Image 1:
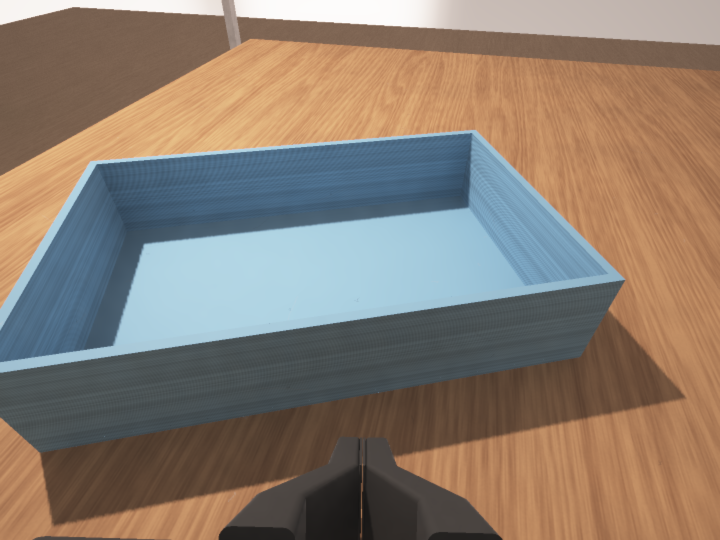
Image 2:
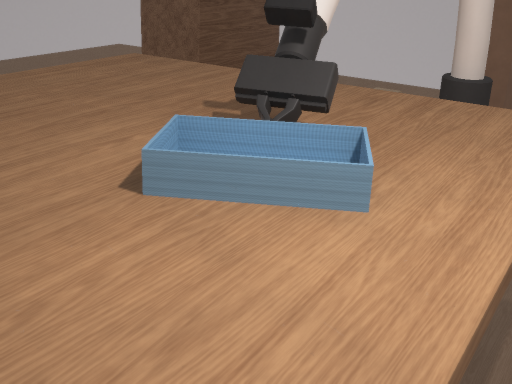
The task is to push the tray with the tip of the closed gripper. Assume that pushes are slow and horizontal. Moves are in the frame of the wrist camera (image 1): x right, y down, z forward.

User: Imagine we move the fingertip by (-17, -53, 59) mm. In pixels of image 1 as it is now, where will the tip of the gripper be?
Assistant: (322, 290)

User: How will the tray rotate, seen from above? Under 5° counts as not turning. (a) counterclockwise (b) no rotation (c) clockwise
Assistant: b

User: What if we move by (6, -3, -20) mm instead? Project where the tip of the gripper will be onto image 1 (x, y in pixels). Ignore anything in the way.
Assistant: (387, 503)

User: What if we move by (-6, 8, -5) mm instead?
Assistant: (343, 509)

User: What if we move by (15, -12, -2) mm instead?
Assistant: (413, 437)
